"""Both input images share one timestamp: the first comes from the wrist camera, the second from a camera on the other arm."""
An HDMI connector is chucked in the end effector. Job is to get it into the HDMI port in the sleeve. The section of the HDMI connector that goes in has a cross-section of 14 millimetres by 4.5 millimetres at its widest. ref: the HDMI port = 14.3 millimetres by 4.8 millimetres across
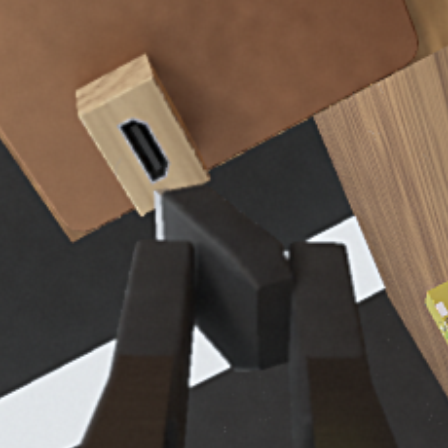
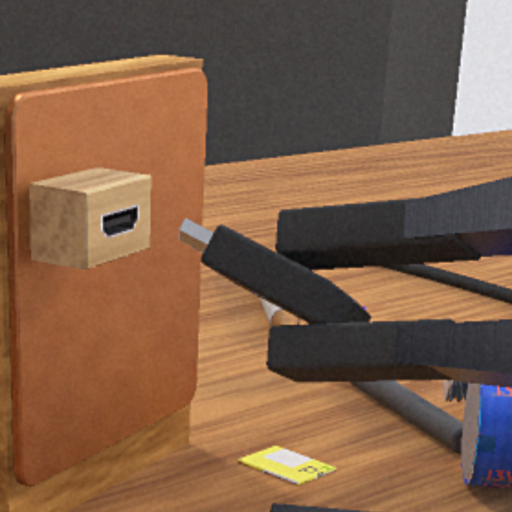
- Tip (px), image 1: [167, 222]
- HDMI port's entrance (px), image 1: [146, 149]
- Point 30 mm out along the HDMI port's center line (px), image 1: [163, 214]
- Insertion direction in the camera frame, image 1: [-0.19, -0.45, 0.87]
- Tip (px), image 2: [192, 235]
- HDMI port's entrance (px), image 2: [120, 222]
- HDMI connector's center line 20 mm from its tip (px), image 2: [267, 275]
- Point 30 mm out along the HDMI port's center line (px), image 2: [235, 241]
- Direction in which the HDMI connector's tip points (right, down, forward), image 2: [-0.80, -0.50, 0.33]
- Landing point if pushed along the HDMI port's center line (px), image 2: [106, 220]
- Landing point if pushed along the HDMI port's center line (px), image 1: [154, 173]

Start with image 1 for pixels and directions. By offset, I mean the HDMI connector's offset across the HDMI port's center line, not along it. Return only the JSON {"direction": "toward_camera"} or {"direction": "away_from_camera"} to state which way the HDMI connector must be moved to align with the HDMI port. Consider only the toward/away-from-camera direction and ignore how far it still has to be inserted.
{"direction": "toward_camera"}

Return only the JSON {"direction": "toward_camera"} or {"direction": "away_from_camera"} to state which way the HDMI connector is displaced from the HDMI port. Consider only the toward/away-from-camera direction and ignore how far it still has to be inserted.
{"direction": "away_from_camera"}

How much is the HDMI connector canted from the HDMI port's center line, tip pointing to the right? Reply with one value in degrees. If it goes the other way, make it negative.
-15.8

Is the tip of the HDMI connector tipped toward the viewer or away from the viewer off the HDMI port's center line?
Away

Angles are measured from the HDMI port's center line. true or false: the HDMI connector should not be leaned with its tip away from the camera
true

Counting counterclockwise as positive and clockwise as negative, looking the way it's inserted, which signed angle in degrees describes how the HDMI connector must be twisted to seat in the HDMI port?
25.6°

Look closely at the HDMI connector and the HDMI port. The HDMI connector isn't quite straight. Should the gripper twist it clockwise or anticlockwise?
anticlockwise

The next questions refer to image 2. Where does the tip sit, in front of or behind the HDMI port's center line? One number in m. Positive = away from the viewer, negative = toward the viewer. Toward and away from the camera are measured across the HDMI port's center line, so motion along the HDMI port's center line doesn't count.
-0.006
